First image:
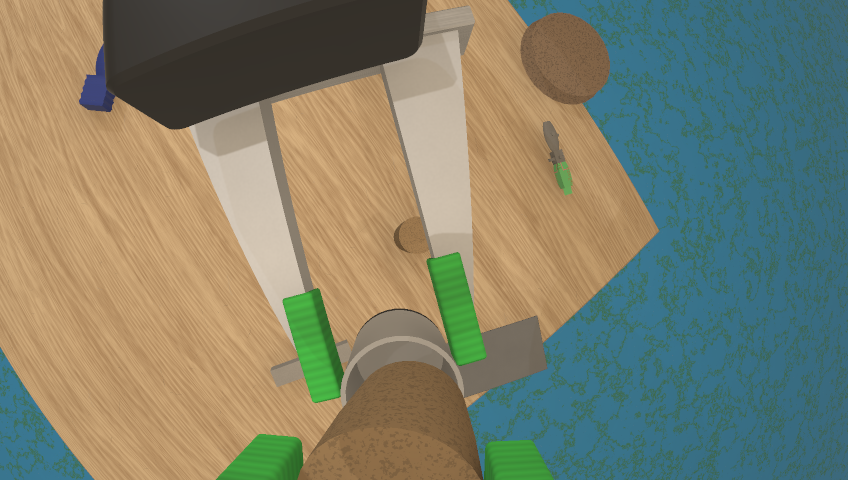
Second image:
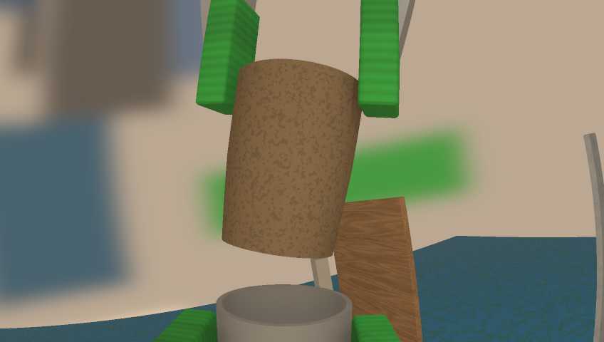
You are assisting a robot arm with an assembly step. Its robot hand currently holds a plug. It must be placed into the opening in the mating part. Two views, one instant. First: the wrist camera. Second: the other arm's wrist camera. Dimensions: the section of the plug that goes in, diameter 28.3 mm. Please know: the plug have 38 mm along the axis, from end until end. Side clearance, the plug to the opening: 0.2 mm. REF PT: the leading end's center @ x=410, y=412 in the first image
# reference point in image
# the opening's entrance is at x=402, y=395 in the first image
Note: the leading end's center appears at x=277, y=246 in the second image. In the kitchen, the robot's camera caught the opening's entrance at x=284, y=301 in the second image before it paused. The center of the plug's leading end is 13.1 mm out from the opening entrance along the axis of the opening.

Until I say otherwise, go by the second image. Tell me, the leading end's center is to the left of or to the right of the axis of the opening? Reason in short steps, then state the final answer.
Leading end at x=277, y=246, opening at x=284, y=301
Gap along the axis ≈ 13.1 mm
Pushed straight in, it lands at x=277, y=301
Its miss has a component of 6.7 px to the left
Scale that way ≈ 4.35 px/mm
Offset = 6.7 / 4.35 = 1.5 mm
=> left
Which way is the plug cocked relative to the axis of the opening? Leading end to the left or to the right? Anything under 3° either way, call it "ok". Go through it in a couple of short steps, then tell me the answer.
Leading end at x=277, y=246
30 mm back along its center line: x=296, y=115
If it were straight, that would be at x=278, y=114
The difference has a component of 17.6 px to the right
At about 4.34 px/mm, that's 17.6 / 4.34 = 4.1 mm
Its tail end leans asin(4.1 / 30) = 8° that way, so its leading end points to the left
=> left
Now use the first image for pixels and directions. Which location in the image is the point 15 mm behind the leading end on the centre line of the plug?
x=403, y=443
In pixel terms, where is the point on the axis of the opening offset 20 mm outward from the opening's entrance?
x=404, y=426
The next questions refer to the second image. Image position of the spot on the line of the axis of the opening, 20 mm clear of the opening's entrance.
x=284, y=215
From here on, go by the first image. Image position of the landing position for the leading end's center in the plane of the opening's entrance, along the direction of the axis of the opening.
x=408, y=393
